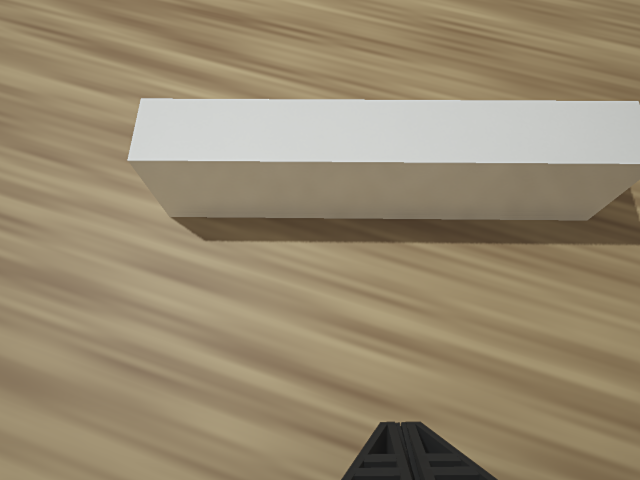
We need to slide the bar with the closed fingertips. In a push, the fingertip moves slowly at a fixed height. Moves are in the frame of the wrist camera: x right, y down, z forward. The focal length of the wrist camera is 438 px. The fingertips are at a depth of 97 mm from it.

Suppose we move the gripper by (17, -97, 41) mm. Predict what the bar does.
It slides, and turns counterclockwise by about 40° (seen from above).

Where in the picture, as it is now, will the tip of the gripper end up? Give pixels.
(428, 81)

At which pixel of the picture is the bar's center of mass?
(382, 164)
